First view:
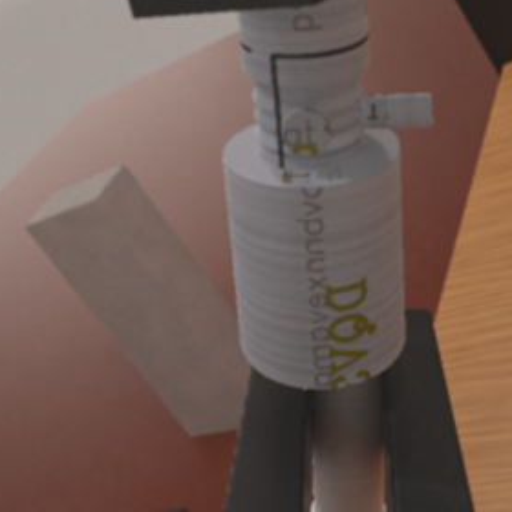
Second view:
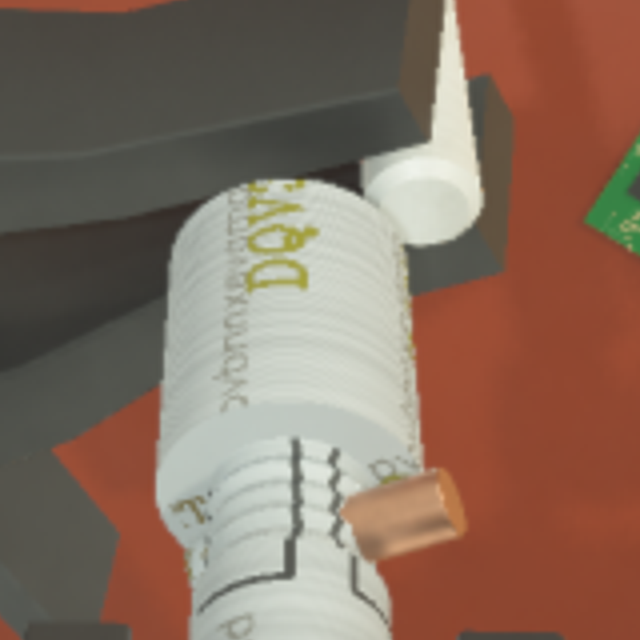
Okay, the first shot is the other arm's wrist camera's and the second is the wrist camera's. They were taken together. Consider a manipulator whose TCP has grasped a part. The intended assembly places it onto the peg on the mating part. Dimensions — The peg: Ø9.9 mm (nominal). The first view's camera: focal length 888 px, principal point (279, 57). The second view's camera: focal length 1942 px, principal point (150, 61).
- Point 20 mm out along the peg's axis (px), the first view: (343, 174)
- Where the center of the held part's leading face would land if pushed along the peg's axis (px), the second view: (287, 233)
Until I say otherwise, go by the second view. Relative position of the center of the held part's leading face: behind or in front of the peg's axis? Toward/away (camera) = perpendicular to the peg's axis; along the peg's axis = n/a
Behind
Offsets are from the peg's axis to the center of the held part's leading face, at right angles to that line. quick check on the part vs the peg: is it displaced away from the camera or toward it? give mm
away from the camera, 2 mm
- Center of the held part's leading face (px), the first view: (322, 335)
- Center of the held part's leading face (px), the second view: (288, 267)
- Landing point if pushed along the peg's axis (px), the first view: (323, 364)
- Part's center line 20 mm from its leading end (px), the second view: (289, 446)
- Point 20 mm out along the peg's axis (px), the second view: (443, 387)
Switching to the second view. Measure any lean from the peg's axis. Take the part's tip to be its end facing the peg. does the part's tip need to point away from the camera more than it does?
no
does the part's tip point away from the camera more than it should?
yes
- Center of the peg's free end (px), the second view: (423, 211)
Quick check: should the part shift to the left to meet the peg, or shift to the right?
It should shift to the right.
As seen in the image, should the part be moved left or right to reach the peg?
Right
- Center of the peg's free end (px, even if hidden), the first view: (345, 309)
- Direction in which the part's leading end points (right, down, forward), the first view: [0.07, 0.95, 0.32]
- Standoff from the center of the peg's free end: 4 mm
